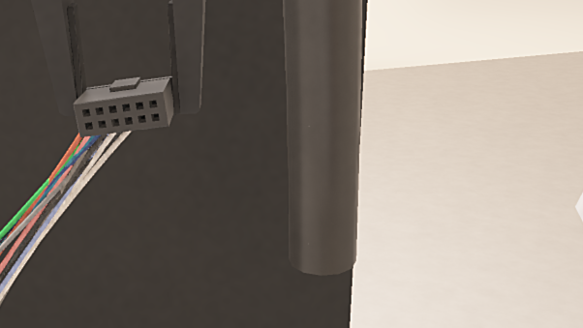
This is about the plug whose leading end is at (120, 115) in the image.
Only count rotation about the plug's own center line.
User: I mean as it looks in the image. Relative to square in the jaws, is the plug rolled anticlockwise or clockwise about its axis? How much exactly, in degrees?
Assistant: Anticlockwise, 6°
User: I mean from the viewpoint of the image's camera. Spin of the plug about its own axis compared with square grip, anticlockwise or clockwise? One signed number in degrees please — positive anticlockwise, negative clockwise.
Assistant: +6
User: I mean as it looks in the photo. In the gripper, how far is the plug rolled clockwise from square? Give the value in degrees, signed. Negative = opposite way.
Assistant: -6
